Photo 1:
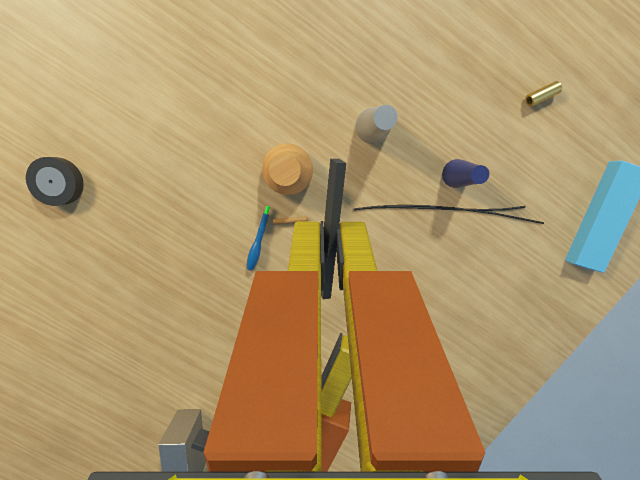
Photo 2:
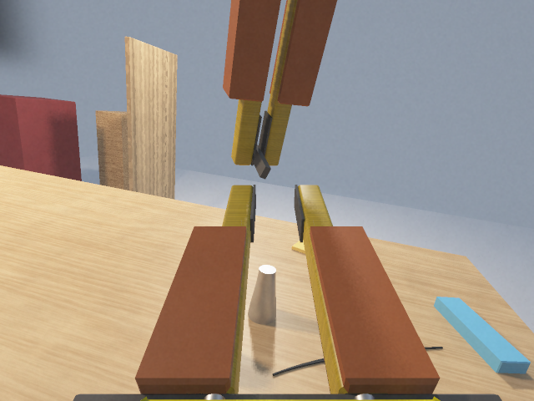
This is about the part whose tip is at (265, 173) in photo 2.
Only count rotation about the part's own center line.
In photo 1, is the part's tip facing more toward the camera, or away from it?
Away

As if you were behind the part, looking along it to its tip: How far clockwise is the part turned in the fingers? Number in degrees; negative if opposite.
-18

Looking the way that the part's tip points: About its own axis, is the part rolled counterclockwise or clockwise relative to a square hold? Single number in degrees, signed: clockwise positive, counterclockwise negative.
-18

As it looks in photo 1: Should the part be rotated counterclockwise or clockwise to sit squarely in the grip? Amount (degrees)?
Clockwise, 18 degrees

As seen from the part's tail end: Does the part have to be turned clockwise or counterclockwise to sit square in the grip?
Clockwise
